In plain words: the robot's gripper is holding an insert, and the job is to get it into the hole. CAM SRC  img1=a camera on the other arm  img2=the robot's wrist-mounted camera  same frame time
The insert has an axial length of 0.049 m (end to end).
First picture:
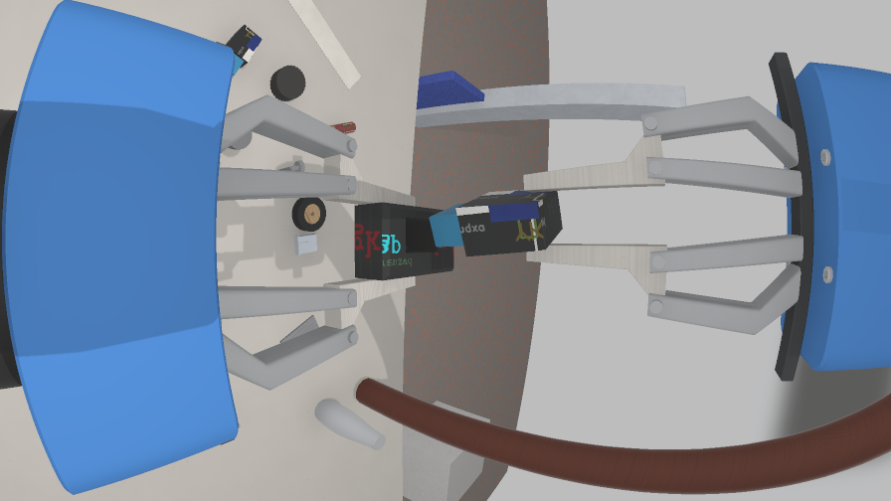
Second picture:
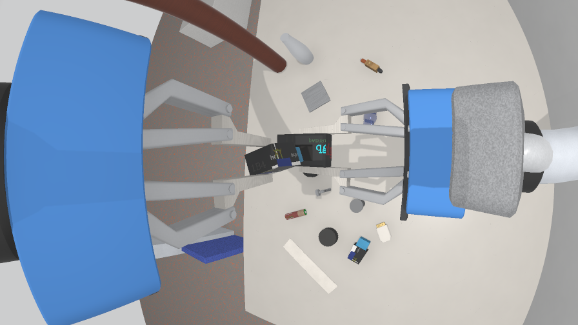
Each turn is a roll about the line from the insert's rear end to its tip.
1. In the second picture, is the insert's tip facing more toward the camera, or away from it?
Away
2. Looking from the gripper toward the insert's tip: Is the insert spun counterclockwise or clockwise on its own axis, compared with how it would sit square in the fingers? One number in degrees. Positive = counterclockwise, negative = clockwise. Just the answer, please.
15
